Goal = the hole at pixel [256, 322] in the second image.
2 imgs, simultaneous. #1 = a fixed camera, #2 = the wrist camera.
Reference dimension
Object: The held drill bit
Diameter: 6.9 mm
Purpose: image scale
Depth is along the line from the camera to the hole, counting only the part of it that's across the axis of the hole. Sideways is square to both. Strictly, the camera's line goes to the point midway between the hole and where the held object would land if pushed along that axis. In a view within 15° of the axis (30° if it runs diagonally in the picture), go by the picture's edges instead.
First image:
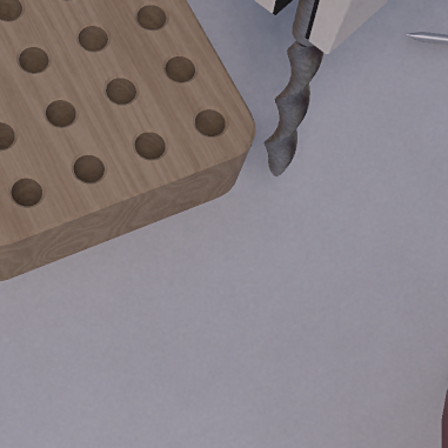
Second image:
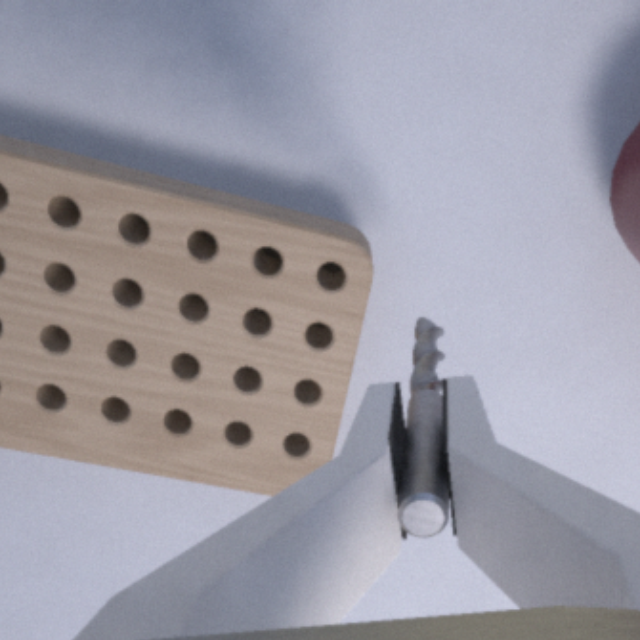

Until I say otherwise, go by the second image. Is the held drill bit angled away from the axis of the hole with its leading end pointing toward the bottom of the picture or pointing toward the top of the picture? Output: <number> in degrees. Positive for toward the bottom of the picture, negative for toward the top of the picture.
-1
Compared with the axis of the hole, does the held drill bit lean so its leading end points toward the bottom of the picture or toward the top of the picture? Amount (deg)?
up, 1°
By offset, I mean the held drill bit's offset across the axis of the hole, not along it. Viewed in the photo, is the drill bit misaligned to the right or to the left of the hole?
Right
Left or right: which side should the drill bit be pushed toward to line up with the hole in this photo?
left
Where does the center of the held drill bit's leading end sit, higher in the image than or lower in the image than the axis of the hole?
higher
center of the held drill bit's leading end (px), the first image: (275, 162)
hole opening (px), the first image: (121, 89)
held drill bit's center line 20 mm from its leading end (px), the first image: (288, 114)
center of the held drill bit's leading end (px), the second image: (429, 327)
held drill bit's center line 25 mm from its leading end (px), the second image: (428, 362)
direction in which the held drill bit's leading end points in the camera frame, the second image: [-0.02, -0.44, 0.90]
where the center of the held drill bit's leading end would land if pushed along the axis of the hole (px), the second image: (422, 302)
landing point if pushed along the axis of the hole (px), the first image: (254, 208)
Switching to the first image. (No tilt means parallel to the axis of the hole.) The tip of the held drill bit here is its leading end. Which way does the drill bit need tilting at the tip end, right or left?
Left
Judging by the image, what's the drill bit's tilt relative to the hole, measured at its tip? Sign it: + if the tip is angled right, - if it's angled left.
5°
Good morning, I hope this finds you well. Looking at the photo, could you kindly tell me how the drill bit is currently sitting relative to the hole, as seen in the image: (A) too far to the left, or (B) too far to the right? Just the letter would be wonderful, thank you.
B
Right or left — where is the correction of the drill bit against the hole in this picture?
Left
